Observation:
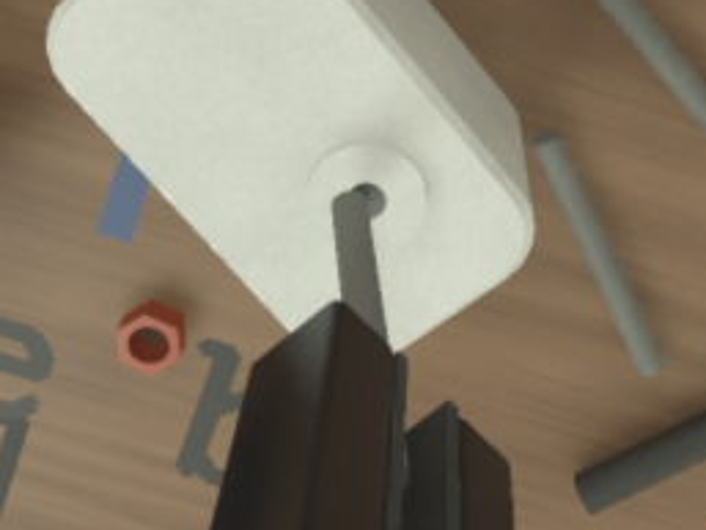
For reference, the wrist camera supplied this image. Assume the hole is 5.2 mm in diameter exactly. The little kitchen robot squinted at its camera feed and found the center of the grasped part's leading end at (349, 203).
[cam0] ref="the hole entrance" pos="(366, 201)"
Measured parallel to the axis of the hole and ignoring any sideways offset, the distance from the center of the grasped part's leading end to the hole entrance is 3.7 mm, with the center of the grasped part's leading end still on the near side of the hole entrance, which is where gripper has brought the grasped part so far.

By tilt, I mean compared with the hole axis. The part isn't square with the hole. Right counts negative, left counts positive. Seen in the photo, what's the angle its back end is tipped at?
-9°

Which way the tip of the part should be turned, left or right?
It should be turned to the right.

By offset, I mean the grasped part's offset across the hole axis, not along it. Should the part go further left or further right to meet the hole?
right

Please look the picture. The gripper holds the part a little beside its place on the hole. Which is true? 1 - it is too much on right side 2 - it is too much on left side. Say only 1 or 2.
2

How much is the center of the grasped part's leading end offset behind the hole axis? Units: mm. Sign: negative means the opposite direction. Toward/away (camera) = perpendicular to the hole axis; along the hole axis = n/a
-1.3

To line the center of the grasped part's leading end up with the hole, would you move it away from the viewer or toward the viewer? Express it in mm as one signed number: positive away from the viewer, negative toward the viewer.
1.3

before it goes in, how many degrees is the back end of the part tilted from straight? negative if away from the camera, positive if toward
-6°

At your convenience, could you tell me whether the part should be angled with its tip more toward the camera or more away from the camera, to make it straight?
Away

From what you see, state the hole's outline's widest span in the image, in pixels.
41 px

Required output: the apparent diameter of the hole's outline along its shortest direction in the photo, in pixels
36 px

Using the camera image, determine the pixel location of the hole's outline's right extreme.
(386, 204)

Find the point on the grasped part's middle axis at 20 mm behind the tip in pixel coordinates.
(362, 307)

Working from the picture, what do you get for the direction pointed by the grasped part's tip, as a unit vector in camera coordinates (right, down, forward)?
[-0.15, -0.39, 0.91]

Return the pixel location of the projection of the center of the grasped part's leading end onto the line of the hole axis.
(364, 214)

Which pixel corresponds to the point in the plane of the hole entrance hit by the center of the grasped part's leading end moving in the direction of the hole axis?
(351, 190)
